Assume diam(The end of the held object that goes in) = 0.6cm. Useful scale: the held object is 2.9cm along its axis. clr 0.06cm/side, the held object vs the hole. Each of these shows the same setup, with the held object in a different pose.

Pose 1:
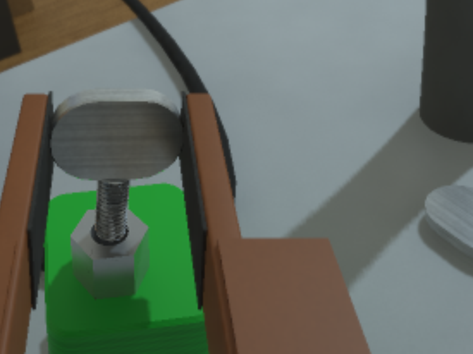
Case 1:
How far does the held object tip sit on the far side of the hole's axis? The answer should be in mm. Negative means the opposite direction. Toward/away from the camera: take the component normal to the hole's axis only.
-0.4

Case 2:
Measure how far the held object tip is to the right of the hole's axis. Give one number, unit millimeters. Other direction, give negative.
0.2

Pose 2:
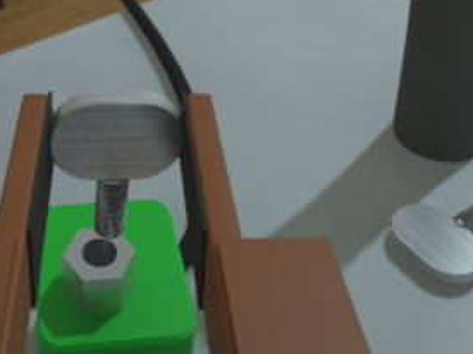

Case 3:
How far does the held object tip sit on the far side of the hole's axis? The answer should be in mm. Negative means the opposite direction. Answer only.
-5.0

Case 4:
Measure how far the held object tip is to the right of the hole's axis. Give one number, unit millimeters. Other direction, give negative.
1.7

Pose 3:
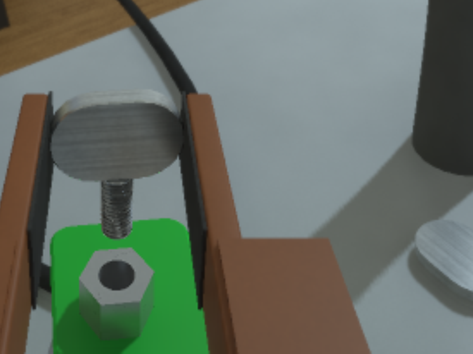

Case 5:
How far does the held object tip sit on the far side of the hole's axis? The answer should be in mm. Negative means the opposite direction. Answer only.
0.0

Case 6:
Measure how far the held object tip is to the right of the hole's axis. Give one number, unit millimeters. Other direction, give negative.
0.0

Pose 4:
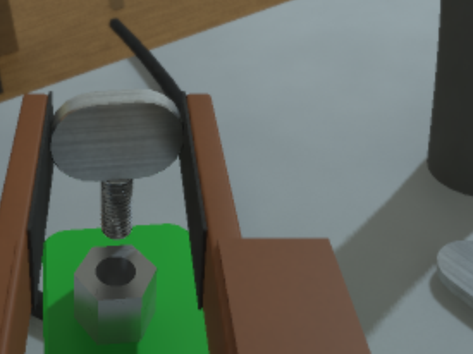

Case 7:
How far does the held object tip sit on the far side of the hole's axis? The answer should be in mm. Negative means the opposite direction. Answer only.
8.8

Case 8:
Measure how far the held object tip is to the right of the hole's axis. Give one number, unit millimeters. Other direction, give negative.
0.1

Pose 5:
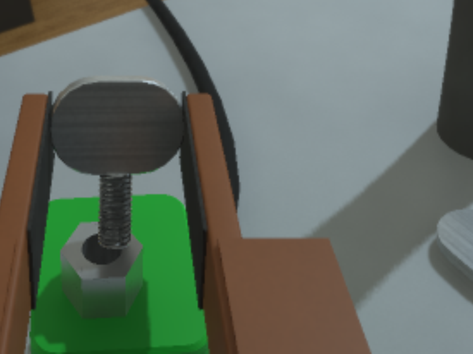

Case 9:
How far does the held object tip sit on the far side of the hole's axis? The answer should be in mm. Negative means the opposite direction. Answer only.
0.4

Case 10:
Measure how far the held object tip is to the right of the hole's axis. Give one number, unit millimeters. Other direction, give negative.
2.2

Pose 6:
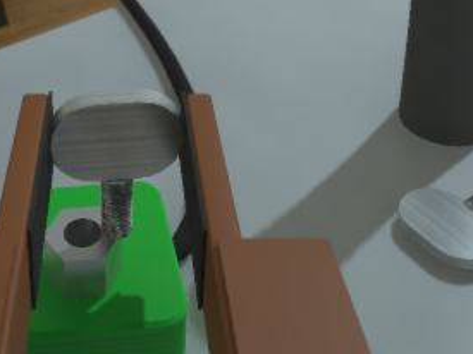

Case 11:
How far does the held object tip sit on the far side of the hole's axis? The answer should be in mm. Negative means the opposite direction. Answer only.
0.6

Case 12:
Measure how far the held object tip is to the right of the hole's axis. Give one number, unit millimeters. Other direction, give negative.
6.4

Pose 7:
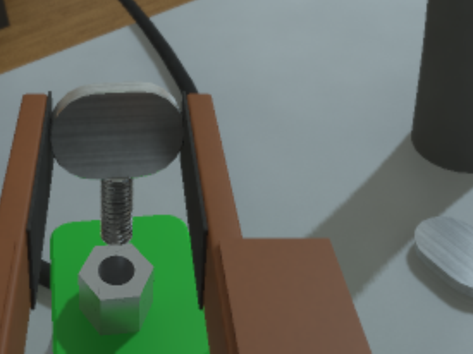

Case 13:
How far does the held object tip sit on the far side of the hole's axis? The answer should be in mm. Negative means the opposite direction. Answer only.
-3.7

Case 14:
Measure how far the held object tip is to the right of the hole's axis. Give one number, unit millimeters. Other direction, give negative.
0.0

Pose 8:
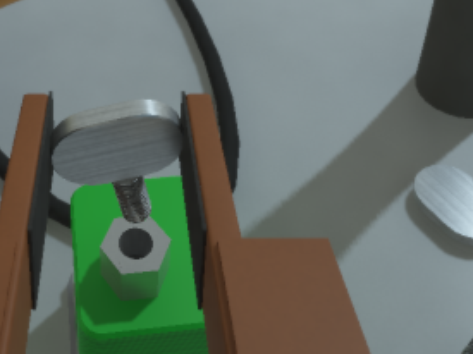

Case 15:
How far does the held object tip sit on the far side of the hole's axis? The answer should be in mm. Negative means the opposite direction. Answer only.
-1.2

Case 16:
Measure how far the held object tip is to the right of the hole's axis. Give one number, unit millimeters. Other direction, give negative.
0.1
